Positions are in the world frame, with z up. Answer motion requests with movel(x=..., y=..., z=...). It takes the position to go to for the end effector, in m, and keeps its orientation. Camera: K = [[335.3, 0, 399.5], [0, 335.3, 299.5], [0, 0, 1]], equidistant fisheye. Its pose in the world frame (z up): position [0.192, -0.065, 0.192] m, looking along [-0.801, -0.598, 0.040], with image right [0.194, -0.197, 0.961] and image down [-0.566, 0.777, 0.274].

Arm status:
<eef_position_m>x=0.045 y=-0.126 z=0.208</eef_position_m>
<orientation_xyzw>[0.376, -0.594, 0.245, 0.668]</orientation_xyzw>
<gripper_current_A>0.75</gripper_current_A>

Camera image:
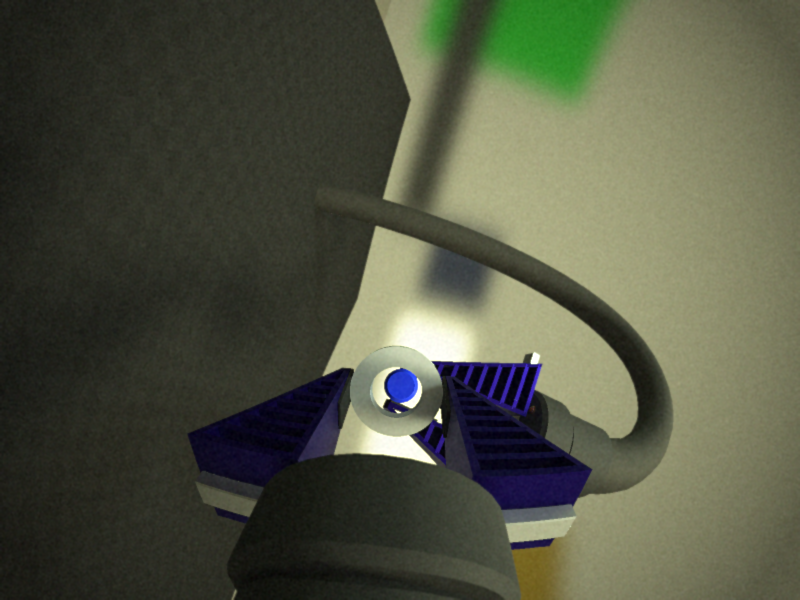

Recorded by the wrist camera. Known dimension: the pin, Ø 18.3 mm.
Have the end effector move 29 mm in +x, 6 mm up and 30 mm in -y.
movel(x=0.074, y=-0.156, z=0.214)
